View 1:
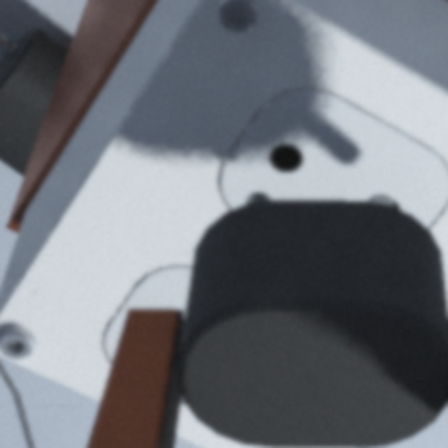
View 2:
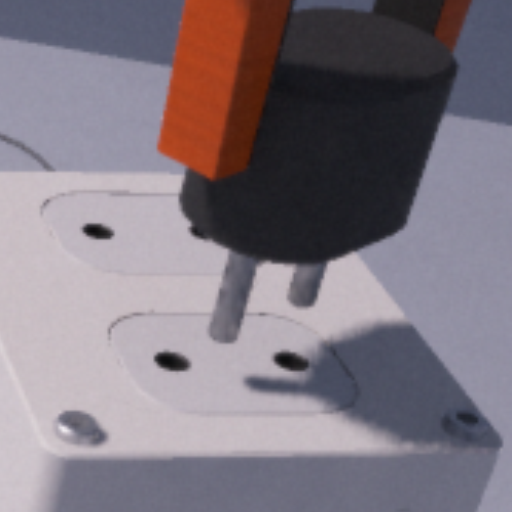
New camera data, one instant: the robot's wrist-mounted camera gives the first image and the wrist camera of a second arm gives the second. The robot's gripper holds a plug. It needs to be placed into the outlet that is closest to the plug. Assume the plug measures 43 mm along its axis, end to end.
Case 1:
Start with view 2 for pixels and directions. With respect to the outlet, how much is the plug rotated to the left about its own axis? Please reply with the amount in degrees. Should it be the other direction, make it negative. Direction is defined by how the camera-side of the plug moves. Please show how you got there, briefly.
Across its tip, its midline runs from (250, 313) to (272, 326)
Matched to the outlet, that would run from (256, 312) to (266, 327)
So it's rolled about 32° to the right
Answer: -32

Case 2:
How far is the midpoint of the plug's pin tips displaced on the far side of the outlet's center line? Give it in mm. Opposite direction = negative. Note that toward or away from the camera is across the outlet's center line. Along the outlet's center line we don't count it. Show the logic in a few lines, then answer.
View 2: tip at (261, 320), outlet at (231, 361)
View 1: tip at (319, 202), outlet at (335, 185)
Let g be the gap along the axis, d the offset away from view 2's camera, and s the offset to the right in view 2
s ≈ 2.5 mm
In view 2 it looks 7.0 mm out along the axis: 0.87 g + 0.5 d = 7.0
In view 1 it looks -2.6 mm across the axis (right is positive): -0.87 d - 0.49 s = -2.6
Solving: g = 7.1 mm, d = 1.6 mm
Answer: 1.6

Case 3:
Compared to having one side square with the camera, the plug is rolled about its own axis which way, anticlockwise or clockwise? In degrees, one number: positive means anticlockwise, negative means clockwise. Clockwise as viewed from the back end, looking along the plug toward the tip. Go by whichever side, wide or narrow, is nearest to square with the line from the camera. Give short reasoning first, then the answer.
Across its tip, its midline runs from (250, 313) to (272, 326)
Square to the camera, that would run from (247, 316) to (275, 323)
So it's rolled about 30° clockwise
Answer: -30

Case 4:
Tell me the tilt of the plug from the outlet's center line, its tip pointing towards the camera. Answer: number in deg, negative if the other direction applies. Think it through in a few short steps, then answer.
If it were straight, the plug would be seen about 62° from end-on
It's seen about 62° from end-on
Its back end leans 62 - 62 = 0°
Answer: 0
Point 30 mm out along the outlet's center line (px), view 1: (336, 298)
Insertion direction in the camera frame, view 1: [-0.02, -0.56, 0.83]
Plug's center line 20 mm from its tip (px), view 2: (296, 200)
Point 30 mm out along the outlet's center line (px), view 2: (282, 182)
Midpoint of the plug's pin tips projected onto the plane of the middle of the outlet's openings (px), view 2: (249, 360)
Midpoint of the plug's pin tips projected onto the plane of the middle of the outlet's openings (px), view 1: (320, 178)

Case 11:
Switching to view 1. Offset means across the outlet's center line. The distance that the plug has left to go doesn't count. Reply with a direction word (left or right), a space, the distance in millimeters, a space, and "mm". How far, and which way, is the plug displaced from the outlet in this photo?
left 2.6 mm

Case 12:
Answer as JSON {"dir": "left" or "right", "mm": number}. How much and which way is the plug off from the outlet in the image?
{"dir": "left", "mm": 2.6}
